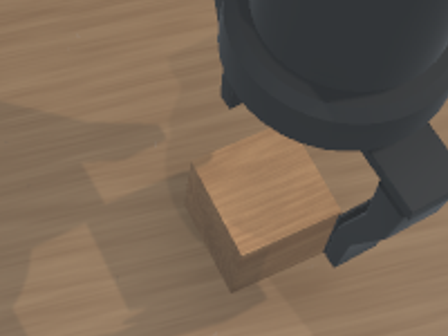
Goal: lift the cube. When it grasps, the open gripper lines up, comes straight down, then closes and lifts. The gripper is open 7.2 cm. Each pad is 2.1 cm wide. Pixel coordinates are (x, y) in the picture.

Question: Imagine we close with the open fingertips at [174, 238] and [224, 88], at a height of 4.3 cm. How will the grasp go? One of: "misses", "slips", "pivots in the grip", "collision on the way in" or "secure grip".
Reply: slips
